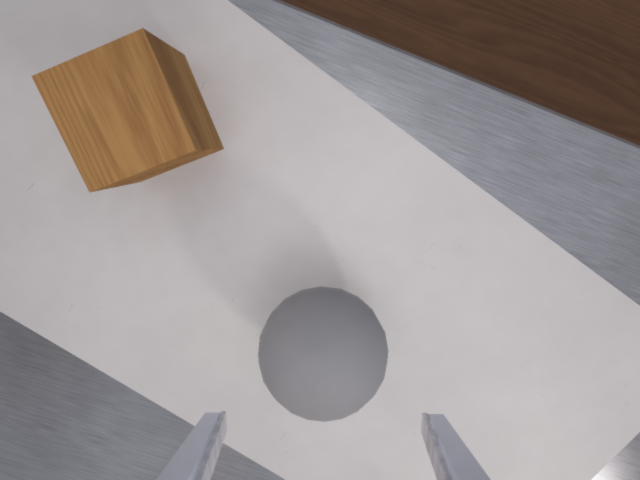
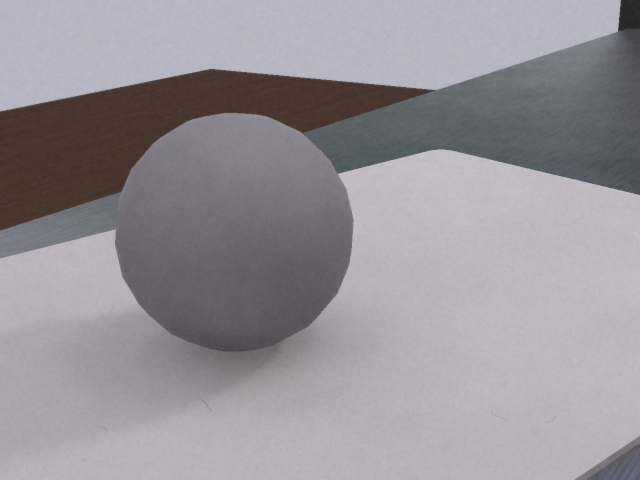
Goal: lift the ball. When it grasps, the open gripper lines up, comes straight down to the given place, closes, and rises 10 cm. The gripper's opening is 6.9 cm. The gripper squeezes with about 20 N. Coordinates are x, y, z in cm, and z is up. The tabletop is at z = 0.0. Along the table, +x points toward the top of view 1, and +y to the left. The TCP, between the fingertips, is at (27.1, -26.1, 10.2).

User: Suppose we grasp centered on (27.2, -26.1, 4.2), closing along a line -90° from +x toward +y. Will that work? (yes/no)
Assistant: yes
